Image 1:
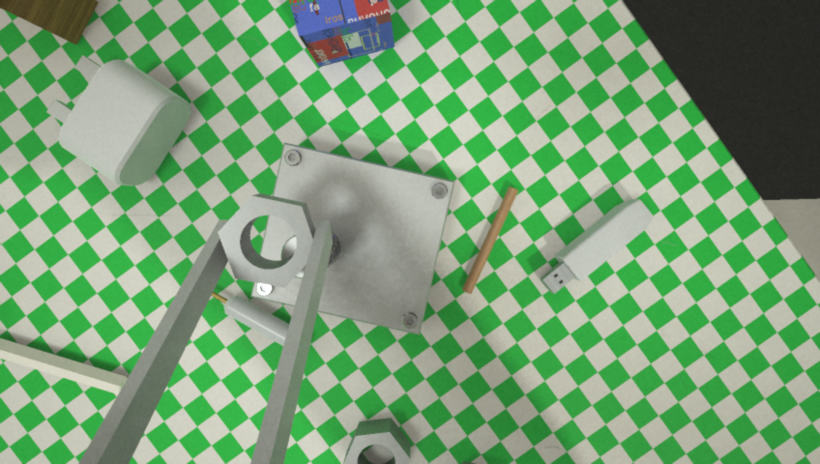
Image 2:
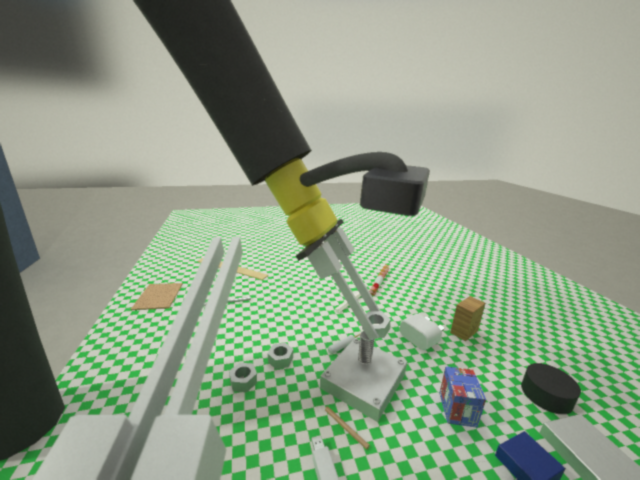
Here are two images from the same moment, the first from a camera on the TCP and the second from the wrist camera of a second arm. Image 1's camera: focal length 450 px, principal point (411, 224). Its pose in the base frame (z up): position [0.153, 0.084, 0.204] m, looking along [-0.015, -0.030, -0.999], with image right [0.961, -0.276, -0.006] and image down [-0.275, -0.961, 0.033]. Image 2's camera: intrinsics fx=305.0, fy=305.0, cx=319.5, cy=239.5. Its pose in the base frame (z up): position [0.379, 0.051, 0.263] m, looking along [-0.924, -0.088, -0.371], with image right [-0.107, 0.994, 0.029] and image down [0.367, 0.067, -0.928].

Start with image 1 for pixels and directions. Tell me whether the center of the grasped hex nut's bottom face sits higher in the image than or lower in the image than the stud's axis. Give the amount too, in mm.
higher, 9.1 mm
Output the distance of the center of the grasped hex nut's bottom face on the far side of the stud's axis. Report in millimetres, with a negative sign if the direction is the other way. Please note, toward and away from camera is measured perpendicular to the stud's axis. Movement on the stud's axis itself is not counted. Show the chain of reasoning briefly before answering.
Image 1: leading end at (276, 236), stud at (303, 256)
Image 2: leading end at (376, 329), stud at (367, 334)
Let g be the gap along the axis, d the offset away from image 1's camera, and s the offset downward in image 1
s ≈ -9.1 mm
In image 1 it looks 5.4 mm out along the axis: 0.26 g + 0.96 d + 0.11 s = 5.4
In image 2 it looks 7.2 mm out along the axis: 0.79 g + 0.62 d - 0.07 s = 7.2
Solving: g = 3.9 mm, d = 5.6 mm
Final answer: 5.6
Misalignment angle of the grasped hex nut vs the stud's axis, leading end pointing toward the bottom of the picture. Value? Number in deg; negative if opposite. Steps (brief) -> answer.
Leading end at (276, 236)
10 mm back along its center line: (270, 240)
If it were straight, that would be at (266, 237)
The difference has a component of 3.9 px toward the bottom of the picture
At about 3.24 px/mm, that's 3.9 / 3.24 = 1.2 mm
Its rear end leans asin(1.2 / 10) = 7° that way, so its leading end points toward the top of the picture
Final answer: -7
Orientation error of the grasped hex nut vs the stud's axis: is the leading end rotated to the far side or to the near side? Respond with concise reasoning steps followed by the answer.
If it were straight, the grasped hex nut would be seen about 17° from end-on
It's seen about 12° from end-on
Its rear end leans 17 - 12 = 5° to the near side, so its leading end points to the far side
Final answer: far side
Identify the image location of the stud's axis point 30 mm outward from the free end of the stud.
(275, 267)
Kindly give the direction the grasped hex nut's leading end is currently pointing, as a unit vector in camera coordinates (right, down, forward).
[-0.13, -0.12, 0.98]
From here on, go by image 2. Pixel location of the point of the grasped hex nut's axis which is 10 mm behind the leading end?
(376, 322)
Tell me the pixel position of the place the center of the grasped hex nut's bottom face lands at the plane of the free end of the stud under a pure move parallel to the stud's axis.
(375, 332)
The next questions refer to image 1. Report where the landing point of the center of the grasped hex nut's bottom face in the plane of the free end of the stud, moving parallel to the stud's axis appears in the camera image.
(279, 235)
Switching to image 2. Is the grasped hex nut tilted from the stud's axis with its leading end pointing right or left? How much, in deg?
right, 6°
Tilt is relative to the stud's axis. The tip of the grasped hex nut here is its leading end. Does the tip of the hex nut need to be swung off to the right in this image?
No.
